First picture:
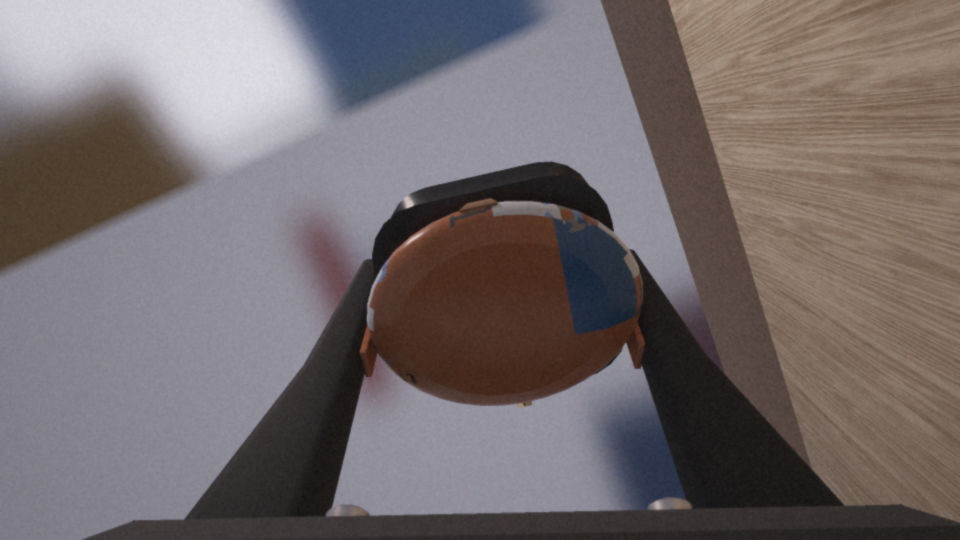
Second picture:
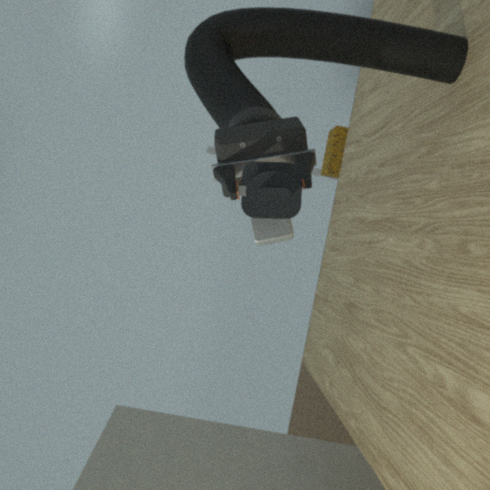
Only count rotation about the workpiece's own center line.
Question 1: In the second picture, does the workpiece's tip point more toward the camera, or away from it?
Toward
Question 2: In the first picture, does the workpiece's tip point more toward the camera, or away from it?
Away
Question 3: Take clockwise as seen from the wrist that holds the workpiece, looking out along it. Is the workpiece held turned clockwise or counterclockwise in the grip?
Counterclockwise
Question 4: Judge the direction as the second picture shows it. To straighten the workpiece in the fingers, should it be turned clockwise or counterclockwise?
Counterclockwise
